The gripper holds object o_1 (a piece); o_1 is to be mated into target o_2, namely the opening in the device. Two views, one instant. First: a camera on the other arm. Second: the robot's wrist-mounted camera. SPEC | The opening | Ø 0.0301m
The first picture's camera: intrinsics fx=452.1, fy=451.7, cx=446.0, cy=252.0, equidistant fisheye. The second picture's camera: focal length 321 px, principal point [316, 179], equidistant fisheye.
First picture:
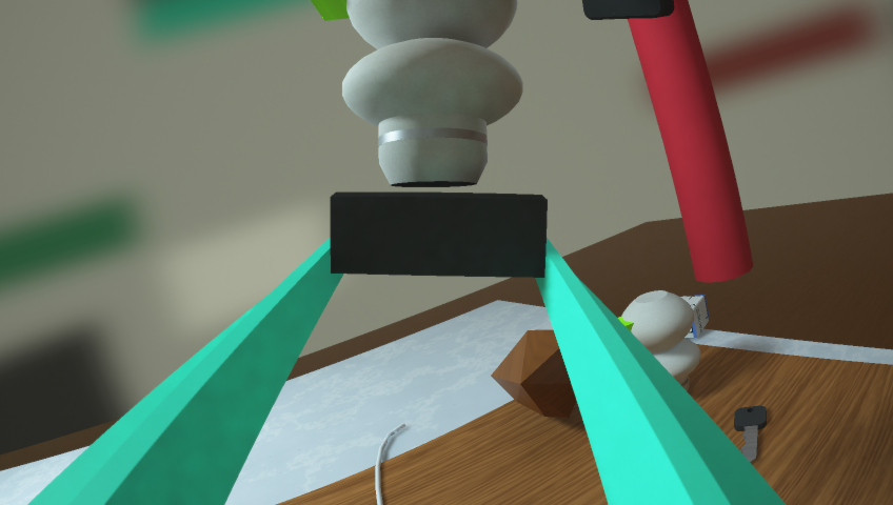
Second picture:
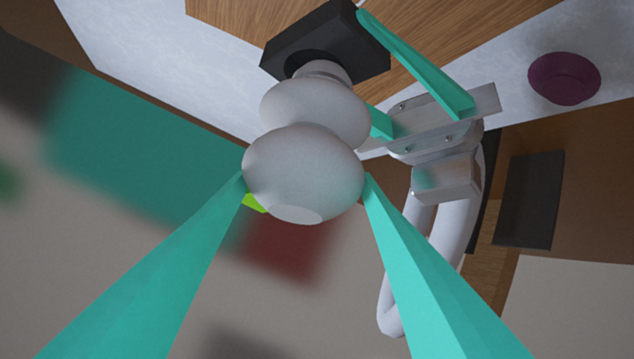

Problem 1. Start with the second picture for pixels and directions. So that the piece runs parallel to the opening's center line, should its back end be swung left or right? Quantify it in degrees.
Right, 3°
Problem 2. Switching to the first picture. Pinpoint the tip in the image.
[433, 184]
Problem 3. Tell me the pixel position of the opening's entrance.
[422, 193]
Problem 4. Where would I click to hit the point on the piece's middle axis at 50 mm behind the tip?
[431, 12]
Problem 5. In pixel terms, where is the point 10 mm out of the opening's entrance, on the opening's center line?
[423, 157]
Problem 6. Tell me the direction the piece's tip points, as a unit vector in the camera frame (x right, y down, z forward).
[0.01, 1.00, 0.08]
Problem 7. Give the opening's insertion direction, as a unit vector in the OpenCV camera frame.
[-0.02, 0.99, 0.12]
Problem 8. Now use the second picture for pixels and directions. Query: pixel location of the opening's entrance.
[314, 71]
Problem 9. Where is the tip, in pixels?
[324, 77]
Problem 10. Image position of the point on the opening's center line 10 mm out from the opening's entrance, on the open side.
[311, 87]
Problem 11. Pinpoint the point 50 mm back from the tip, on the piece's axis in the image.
[304, 169]
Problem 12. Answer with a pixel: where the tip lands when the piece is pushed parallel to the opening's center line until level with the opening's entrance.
[324, 74]
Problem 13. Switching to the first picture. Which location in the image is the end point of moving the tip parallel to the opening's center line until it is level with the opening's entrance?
[433, 192]
